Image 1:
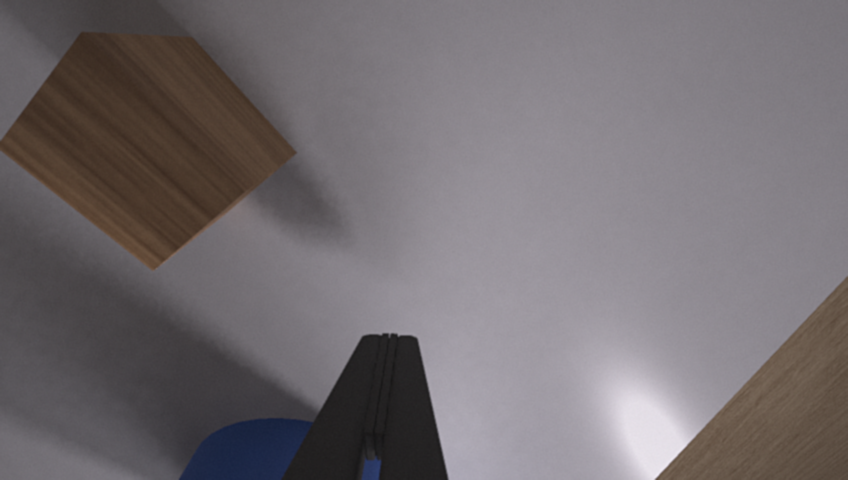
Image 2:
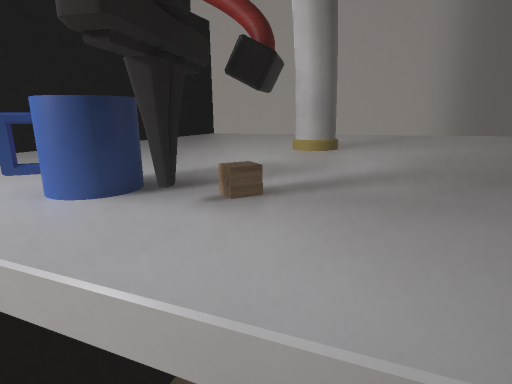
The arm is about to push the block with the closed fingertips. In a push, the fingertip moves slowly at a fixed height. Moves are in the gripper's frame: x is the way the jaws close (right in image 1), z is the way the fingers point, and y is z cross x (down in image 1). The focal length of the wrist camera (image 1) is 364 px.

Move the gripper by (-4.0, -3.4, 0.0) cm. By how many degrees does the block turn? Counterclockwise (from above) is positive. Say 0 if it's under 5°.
-26
